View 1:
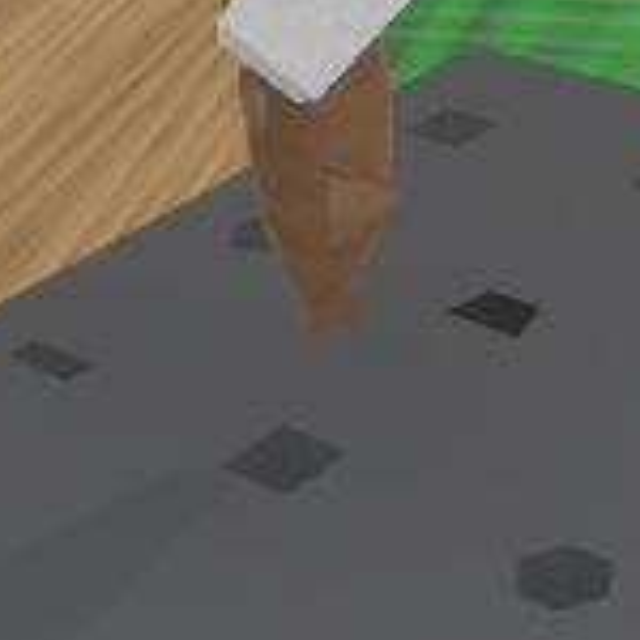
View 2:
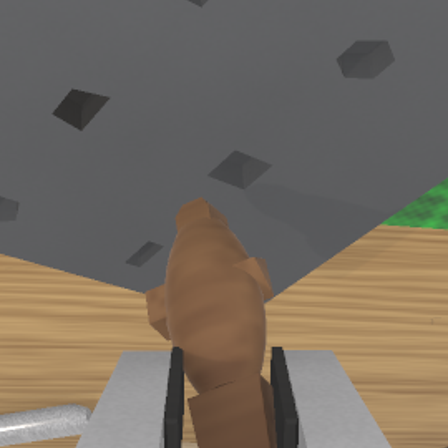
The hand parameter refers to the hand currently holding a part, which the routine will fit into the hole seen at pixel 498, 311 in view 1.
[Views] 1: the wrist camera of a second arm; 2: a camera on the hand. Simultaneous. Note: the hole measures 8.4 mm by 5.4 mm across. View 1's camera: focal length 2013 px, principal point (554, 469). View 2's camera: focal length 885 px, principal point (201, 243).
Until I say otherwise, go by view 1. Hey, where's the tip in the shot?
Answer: (321, 323)
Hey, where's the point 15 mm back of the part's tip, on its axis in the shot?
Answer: (319, 165)
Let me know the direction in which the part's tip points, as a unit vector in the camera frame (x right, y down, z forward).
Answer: [-0.06, 0.77, 0.63]
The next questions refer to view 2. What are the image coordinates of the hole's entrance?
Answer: (78, 108)
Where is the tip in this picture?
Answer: (195, 205)
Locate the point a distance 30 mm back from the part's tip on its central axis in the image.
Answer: (227, 380)
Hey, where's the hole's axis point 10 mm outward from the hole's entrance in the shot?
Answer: (78, 164)
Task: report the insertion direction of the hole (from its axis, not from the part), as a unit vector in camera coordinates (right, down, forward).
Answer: [-0.07, -0.84, 0.54]
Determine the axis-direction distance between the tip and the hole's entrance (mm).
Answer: 8.4 mm
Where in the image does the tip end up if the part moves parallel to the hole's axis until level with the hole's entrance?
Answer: (192, 161)
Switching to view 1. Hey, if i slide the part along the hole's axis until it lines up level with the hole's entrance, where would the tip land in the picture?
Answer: (331, 408)
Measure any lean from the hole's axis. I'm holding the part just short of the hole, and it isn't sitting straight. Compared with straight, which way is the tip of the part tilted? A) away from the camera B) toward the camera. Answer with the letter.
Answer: A
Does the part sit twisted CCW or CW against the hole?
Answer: It sits twisted 29.7° CW.
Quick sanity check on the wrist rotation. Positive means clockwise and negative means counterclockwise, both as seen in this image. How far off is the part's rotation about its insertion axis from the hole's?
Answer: 29.7°
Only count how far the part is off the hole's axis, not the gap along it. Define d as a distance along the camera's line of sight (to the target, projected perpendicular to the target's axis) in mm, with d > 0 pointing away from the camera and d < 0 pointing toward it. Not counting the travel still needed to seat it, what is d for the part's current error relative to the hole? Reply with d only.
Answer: -14.0
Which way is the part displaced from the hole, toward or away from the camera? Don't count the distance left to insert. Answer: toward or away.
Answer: toward
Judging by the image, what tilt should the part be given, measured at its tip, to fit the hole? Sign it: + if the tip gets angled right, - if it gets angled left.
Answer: 5.3°
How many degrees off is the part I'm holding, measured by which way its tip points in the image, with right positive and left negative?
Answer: -5.3°
